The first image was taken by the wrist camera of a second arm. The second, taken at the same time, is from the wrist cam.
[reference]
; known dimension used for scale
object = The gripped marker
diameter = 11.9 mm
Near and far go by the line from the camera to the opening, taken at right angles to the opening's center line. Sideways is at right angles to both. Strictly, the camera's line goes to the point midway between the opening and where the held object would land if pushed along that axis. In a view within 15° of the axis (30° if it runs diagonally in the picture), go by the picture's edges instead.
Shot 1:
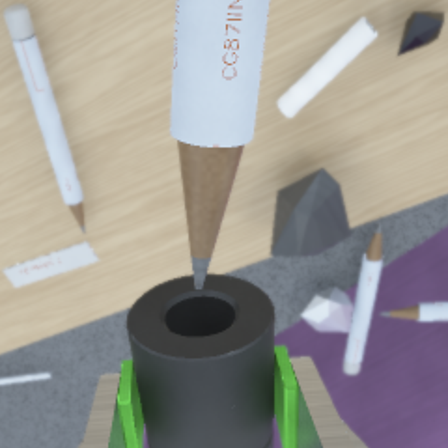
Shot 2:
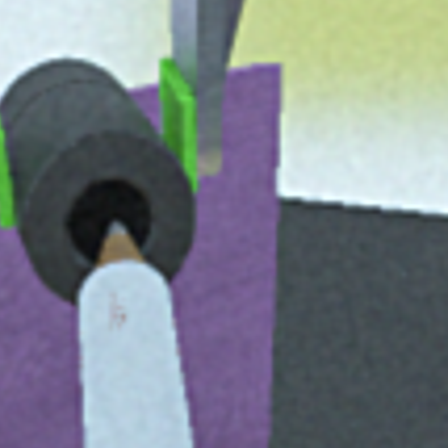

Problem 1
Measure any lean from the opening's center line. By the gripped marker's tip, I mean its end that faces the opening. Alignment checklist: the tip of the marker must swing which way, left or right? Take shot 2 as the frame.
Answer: left

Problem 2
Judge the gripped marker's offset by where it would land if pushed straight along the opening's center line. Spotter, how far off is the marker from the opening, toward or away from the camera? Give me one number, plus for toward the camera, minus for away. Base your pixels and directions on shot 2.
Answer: +1.8 mm

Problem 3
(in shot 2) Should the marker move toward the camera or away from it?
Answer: away
